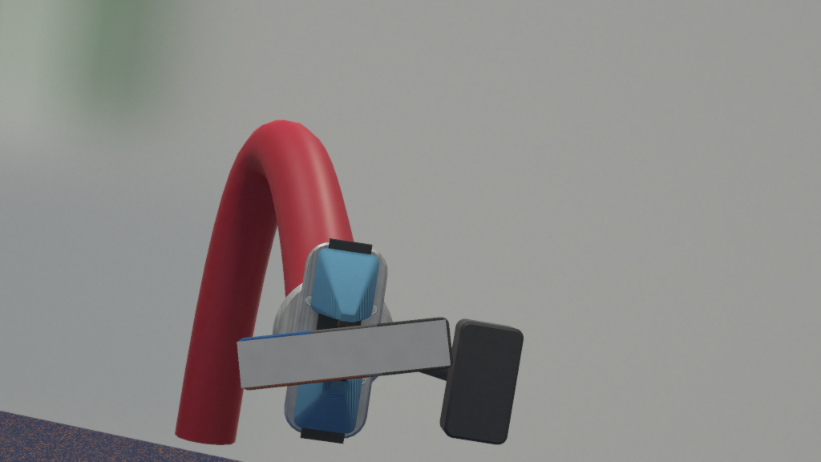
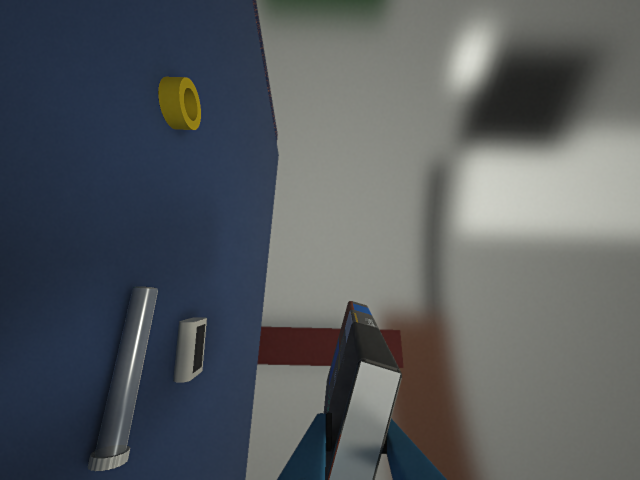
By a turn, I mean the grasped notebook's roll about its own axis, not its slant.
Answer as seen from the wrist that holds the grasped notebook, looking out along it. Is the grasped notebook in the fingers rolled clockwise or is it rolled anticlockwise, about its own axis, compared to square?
Clockwise
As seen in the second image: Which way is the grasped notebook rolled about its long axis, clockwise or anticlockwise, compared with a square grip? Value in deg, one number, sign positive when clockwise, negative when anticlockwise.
14
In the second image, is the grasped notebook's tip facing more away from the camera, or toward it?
Away
